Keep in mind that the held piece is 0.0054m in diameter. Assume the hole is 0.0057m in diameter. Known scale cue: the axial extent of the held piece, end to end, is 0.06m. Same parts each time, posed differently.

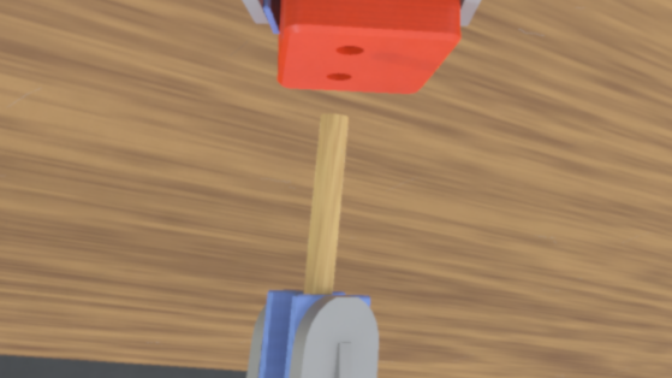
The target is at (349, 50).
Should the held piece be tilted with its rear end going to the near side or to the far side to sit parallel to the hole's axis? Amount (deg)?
4.3 deg to the near side
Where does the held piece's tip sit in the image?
(334, 116)
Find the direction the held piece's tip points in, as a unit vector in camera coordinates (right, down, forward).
[0.09, -0.99, 0.14]

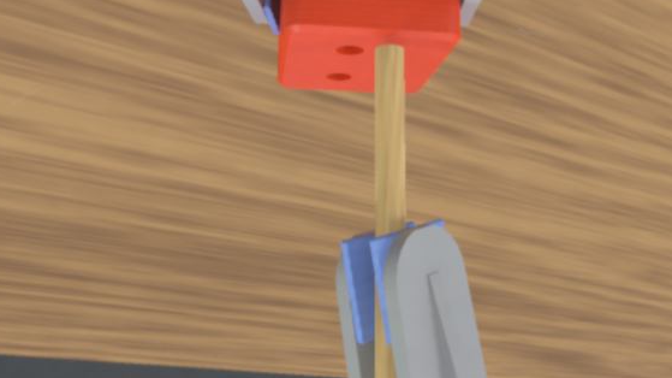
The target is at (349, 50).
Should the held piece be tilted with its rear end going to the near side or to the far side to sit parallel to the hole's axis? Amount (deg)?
0.5 deg to the near side
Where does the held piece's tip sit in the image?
(389, 49)
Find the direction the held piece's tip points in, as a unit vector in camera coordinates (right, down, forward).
[0.00, -0.98, 0.20]

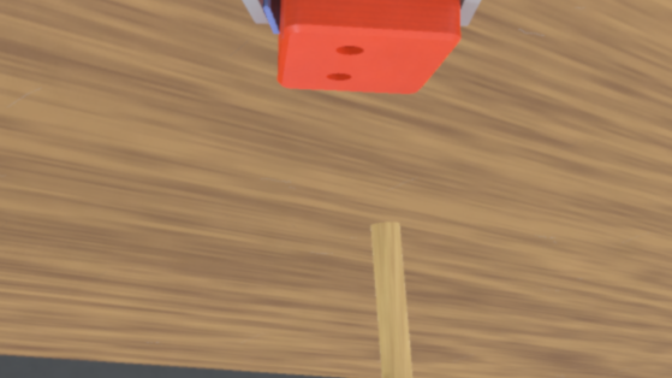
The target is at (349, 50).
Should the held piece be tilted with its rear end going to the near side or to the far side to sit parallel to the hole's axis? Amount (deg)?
3.2 deg to the far side
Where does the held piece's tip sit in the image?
(385, 224)
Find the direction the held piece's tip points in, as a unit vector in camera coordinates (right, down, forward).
[-0.07, -0.96, 0.26]
